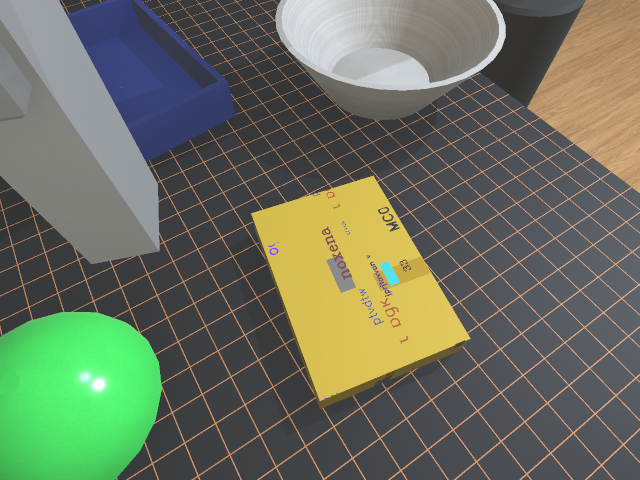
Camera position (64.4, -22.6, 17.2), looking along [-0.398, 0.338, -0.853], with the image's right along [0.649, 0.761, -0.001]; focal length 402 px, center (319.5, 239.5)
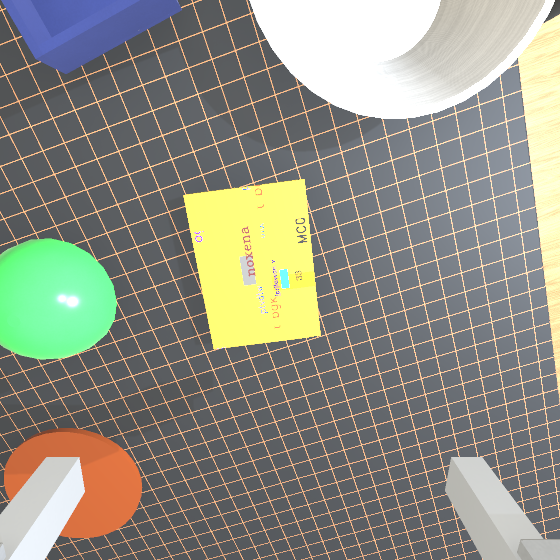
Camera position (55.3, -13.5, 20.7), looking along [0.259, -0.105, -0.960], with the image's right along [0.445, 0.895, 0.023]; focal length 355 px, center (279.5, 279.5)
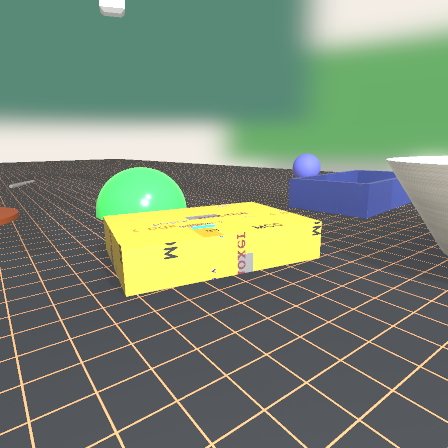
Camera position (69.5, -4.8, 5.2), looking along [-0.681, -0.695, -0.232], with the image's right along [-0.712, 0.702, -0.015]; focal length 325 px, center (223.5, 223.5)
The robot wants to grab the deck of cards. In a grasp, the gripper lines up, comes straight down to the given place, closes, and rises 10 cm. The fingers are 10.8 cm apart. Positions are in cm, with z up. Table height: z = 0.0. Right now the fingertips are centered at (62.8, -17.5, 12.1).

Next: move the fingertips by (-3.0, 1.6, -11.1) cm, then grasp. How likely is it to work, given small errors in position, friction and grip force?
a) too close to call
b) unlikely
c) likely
c
